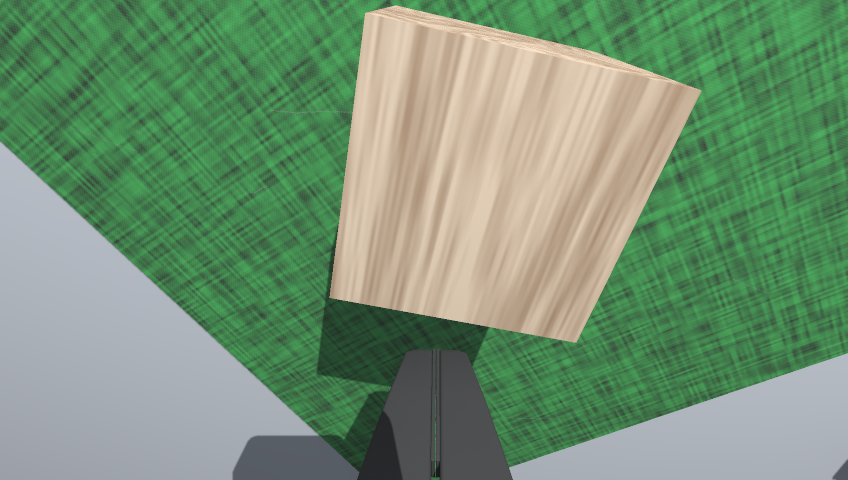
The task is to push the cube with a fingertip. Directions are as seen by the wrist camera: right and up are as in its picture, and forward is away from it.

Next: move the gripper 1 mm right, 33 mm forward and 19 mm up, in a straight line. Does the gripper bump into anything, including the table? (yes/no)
no

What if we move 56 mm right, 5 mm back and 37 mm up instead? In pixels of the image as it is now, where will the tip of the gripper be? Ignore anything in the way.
(648, 222)
